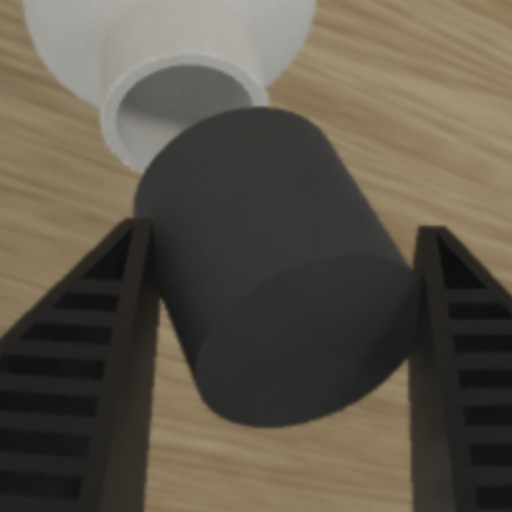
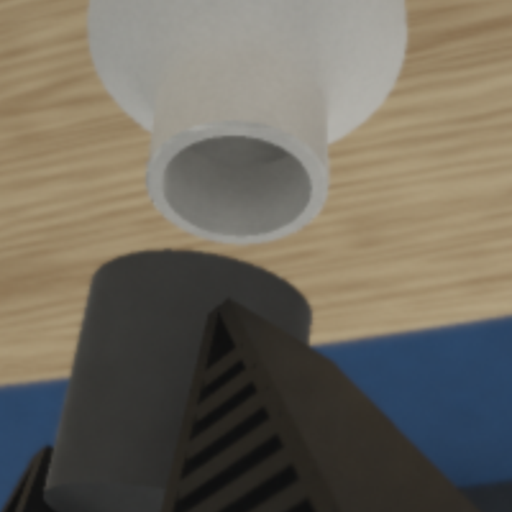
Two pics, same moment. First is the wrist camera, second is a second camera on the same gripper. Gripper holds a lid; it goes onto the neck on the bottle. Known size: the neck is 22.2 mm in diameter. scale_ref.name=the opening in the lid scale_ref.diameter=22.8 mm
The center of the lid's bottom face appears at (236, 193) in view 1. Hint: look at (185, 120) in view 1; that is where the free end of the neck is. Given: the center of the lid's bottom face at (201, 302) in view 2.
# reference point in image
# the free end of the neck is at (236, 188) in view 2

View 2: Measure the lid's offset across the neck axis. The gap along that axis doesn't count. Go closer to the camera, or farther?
Closer.

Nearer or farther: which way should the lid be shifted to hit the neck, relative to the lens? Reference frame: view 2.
Nearer

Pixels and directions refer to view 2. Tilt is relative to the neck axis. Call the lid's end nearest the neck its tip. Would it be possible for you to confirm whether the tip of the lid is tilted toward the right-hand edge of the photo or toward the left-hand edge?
It is tilted toward the right-hand edge.

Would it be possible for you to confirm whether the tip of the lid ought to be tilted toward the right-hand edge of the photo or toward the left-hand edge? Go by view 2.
It ought to be tilted toward the left-hand edge.

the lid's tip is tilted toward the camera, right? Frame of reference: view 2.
yes

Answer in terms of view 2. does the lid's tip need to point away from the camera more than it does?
yes
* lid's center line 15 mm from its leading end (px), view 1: (278, 277)
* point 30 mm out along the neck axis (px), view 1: (208, 294)
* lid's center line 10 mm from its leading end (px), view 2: (187, 382)
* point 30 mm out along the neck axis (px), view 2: (221, 403)
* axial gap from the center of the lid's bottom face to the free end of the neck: 14.4 mm
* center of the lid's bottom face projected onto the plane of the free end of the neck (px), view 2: (209, 207)
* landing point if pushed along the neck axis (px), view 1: (223, 117)

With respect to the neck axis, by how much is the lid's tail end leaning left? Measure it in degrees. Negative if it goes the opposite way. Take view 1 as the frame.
-12
